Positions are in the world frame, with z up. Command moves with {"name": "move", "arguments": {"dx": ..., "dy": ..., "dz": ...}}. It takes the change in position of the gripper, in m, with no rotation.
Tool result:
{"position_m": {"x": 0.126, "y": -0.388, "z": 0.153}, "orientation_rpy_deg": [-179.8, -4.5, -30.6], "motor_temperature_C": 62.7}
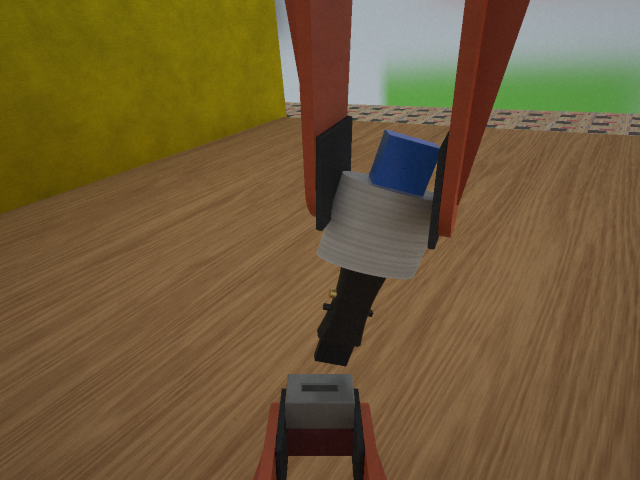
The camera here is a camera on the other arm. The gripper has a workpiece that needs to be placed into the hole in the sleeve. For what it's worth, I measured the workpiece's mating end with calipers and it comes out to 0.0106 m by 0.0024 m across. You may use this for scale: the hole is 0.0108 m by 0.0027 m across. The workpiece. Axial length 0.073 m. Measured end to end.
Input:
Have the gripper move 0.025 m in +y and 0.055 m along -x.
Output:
{"name": "move", "arguments": {"dx": -0.055, "dy": 0.025, "dz": 0.000}}
